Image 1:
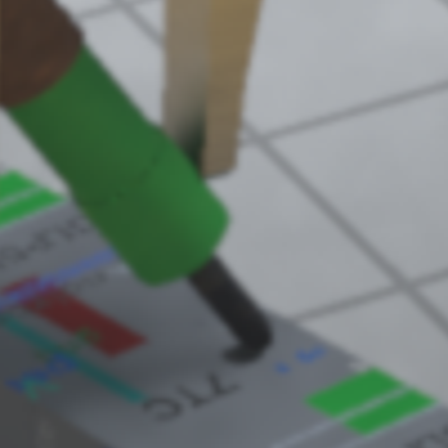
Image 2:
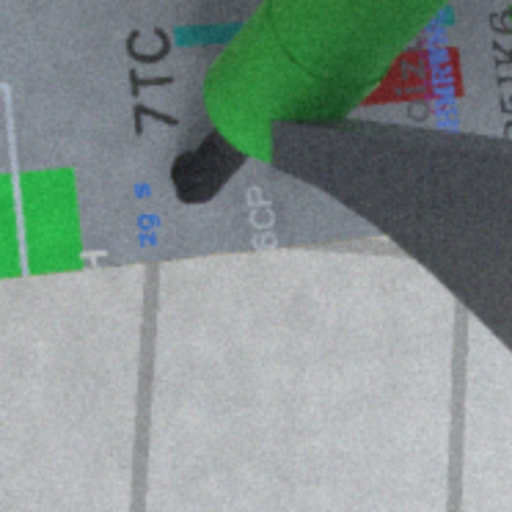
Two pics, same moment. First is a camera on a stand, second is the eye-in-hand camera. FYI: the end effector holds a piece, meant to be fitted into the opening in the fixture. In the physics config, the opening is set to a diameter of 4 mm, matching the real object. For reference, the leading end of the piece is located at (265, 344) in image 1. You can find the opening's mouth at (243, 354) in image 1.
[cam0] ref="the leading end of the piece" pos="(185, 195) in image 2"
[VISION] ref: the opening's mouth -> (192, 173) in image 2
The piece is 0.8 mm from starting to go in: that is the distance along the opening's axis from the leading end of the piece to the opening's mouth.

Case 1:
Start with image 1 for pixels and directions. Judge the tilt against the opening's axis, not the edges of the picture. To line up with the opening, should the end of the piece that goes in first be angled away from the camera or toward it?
toward

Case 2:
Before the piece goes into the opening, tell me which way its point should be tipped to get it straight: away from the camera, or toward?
Toward

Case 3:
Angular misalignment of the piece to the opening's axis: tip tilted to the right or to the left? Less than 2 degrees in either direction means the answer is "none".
right

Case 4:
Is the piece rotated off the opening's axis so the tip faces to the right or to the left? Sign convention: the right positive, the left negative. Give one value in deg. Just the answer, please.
28

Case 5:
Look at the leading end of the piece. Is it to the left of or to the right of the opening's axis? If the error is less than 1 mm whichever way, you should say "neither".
right

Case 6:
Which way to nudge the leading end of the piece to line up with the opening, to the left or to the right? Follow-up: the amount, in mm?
left, 2.1 mm
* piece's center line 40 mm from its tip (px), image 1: (19, 46)
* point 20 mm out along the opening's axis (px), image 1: (225, 160)
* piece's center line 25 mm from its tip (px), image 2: (332, 28)
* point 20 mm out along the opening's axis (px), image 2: (295, 167)
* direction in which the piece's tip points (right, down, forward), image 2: [-0.33, 0.58, 0.74]
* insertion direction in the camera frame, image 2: [-0.24, 0.13, 0.96]
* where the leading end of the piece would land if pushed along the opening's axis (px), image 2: (181, 195)
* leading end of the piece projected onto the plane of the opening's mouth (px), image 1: (266, 351)
